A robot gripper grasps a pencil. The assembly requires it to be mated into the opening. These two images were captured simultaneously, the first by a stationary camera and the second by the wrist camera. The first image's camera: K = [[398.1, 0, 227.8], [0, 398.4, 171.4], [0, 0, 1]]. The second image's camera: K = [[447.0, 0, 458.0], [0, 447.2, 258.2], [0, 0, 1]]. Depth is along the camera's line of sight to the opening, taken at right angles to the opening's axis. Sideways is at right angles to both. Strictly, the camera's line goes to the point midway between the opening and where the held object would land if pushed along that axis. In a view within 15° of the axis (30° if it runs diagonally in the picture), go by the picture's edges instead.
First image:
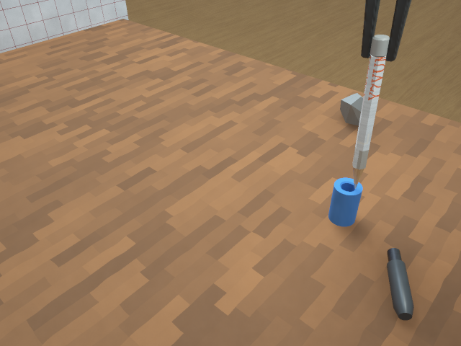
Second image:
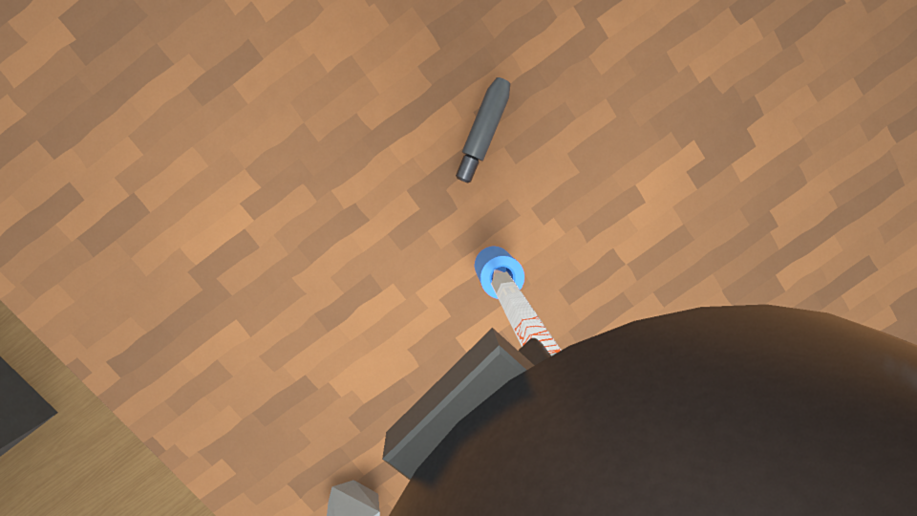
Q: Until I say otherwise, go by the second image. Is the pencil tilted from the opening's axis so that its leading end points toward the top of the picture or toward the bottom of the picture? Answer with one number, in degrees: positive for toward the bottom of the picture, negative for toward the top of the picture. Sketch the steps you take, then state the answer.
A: Leading end at [495, 270]
50 mm back along its center line: [514, 302]
If it were straight, that would be at [513, 296]
The difference has a component of 6.7 px toward the bottom of the picture
At about 2.49 px/mm, that's 6.7 / 2.49 = 2.7 mm
Its back end leans asin(2.7 / 50) = 3° that way, so its leading end points toward the top of the picture
Final answer: -3
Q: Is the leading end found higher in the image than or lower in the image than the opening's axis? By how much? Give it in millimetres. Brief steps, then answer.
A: Leading end at [495, 270], opening at [502, 277]
Gap along the axis ≈ 0.2 mm
Pushed straight in, it lands at [495, 270]
Its miss has a component of 7.5 px toward the top of the picture
Scale that way ≈ 1.96 px/mm
Offset = 7.5 / 1.96 = 3.8 mm
Final answer: 3.8 mm higher
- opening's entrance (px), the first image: [348, 186]
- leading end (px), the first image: [354, 188]
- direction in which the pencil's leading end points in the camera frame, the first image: [0.04, 0.83, 0.56]
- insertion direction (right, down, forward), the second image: [-0.06, -0.17, 0.98]
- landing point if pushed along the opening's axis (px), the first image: [354, 188]
